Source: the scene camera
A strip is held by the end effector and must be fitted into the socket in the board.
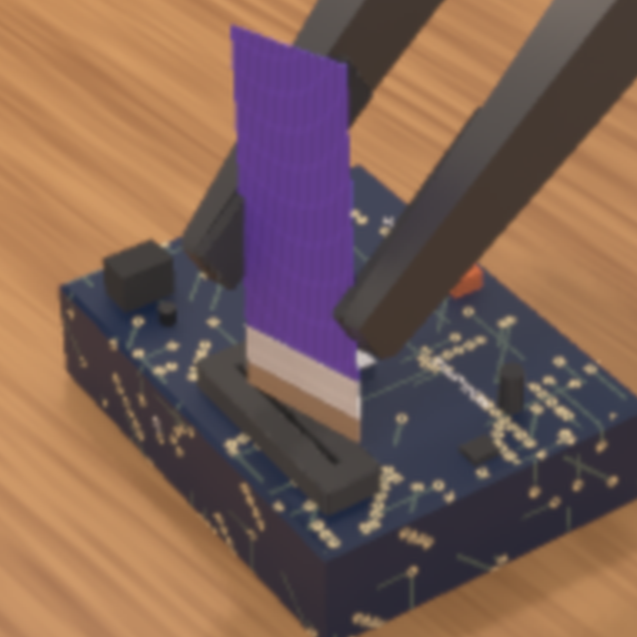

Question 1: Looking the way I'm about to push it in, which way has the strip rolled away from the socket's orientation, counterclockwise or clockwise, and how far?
Counterclockwise, 3°.
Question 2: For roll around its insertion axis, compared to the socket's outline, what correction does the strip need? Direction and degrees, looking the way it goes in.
Clockwise 3°
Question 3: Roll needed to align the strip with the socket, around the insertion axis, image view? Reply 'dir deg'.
cw 3
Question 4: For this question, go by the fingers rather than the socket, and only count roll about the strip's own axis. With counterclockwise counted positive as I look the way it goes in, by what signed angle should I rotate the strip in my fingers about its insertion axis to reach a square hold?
10°
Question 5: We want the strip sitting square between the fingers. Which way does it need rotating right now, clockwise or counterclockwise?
It needs rotating counterclockwise, by 10°.
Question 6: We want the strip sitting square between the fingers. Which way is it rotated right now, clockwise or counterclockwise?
Right now it's rotated clockwise, by 10°.
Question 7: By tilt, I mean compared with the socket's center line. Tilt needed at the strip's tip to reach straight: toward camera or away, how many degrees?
Away, 16°
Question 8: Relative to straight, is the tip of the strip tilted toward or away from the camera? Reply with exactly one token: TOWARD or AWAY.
TOWARD
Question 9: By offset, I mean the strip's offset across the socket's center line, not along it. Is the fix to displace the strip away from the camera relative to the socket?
Yes
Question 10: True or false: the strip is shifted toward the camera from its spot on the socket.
True
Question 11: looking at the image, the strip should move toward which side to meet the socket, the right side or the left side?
the left side
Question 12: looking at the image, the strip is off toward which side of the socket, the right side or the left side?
the right side
